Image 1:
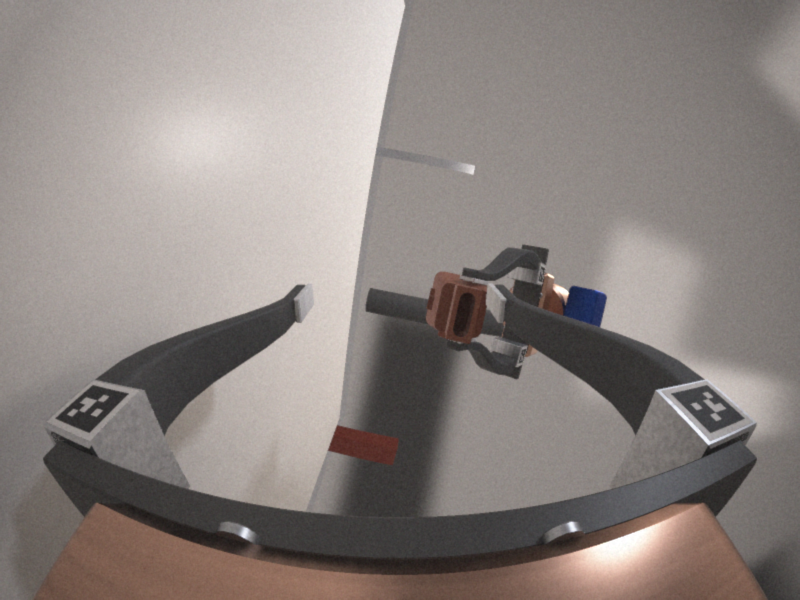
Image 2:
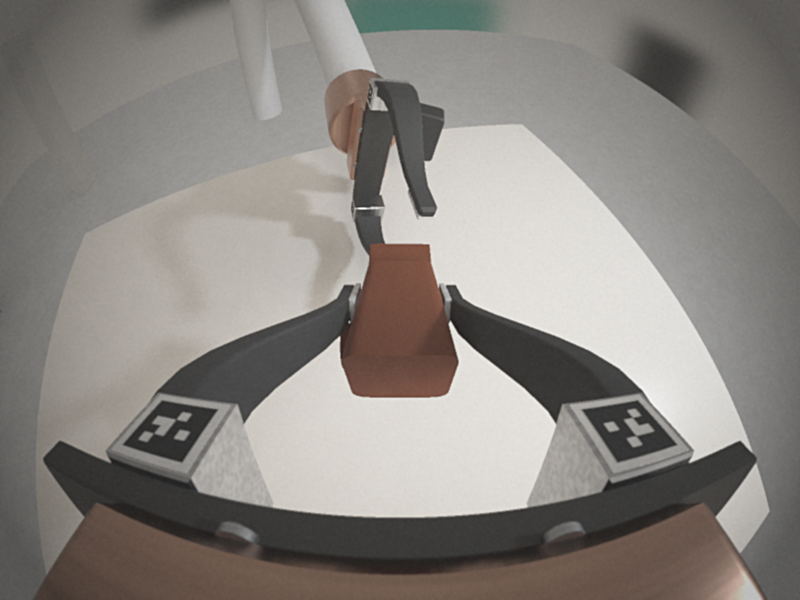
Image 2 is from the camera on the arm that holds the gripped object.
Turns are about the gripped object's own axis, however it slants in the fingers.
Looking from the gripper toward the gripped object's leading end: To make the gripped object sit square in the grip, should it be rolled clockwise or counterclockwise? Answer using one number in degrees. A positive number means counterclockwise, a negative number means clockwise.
0

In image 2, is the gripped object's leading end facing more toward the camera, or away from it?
away
